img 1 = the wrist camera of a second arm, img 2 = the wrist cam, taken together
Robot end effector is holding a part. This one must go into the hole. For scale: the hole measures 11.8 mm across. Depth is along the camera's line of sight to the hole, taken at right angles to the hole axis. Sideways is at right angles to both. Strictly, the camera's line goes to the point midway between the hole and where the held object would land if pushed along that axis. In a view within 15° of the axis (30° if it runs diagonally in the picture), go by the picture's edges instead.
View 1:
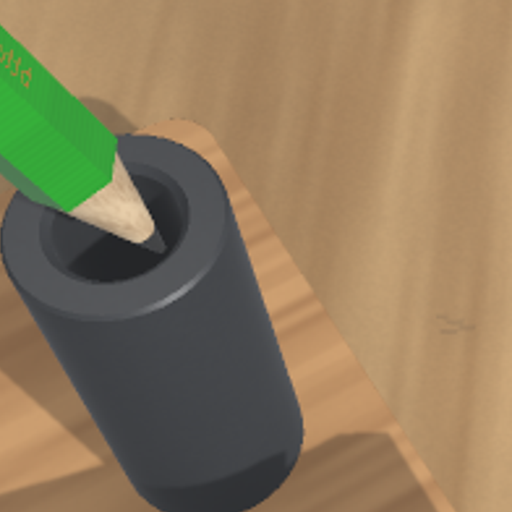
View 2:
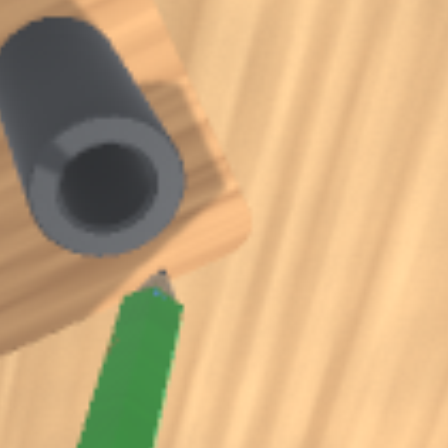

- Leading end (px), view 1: (161, 248)
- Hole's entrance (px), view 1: (114, 221)
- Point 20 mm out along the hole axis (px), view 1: (52, 85)
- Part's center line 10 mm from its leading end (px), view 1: (94, 187)
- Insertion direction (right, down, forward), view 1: [-0.05, 0.51, 0.86]
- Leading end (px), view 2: (162, 271)
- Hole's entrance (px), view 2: (106, 187)
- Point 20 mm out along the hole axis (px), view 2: (137, 254)
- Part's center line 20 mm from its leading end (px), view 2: (143, 344)
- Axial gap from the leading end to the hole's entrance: 7.8 mm
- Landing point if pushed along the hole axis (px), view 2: (149, 245)
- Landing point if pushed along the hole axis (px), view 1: (181, 295)

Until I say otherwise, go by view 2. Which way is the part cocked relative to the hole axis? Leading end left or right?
Right

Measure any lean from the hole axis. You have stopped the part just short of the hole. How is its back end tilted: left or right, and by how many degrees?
Left, 16°

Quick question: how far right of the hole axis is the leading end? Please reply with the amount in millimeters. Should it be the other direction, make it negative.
1.8

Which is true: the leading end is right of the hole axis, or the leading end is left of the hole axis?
Right

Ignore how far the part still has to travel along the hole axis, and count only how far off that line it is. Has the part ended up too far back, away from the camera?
Yes
